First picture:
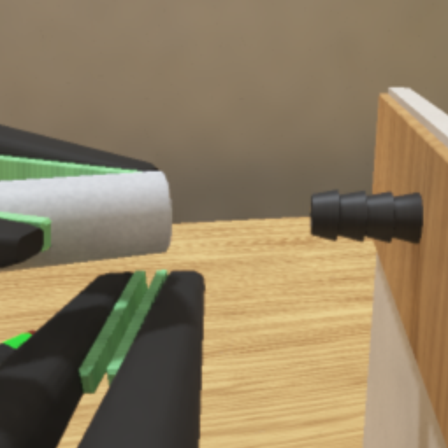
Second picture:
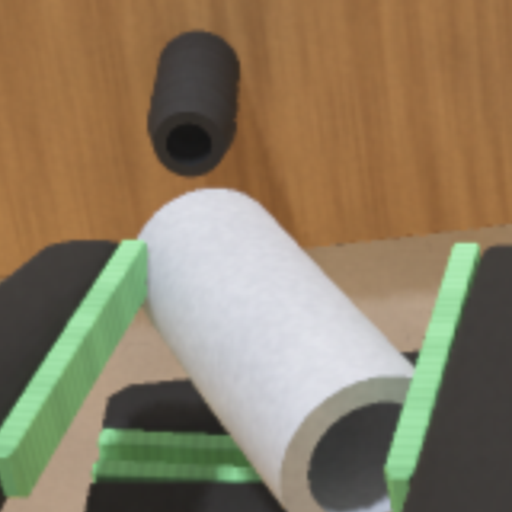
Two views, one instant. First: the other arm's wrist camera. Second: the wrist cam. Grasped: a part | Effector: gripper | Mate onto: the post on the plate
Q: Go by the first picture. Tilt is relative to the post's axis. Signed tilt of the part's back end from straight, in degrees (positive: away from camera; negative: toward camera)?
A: -21°
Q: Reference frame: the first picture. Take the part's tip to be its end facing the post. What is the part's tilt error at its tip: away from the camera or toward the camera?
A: The tip is off by 21° away from the camera.
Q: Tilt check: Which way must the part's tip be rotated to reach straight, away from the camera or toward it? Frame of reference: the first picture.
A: The tip must be rotated 21° toward the camera.
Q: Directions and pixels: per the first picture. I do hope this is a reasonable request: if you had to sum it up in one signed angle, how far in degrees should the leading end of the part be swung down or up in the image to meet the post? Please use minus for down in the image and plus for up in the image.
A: -7°
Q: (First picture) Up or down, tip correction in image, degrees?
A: Down 7°
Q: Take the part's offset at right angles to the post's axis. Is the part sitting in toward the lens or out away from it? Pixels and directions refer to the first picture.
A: in
